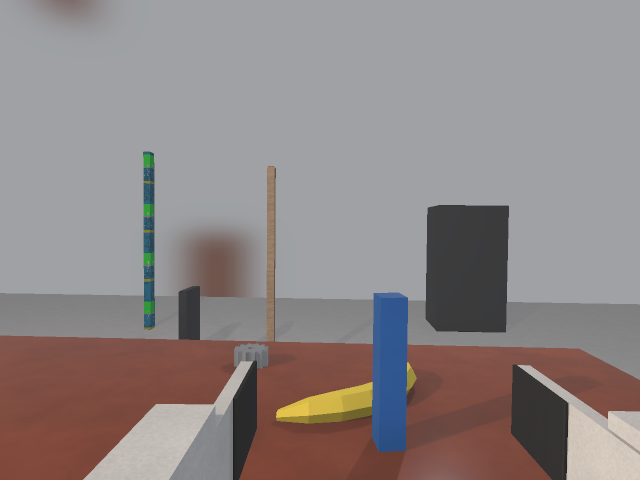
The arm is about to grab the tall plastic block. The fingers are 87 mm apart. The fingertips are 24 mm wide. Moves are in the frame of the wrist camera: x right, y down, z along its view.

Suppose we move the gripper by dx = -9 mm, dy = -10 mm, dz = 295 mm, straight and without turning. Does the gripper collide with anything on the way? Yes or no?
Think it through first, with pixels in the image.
Path of the gripper's tip: (383, 396) to (332, 282)
Height above the table: 123 mm to 123 mm
After 196 mm, a finger hits the tall plastic block at (395, 297).
Answer: Yes
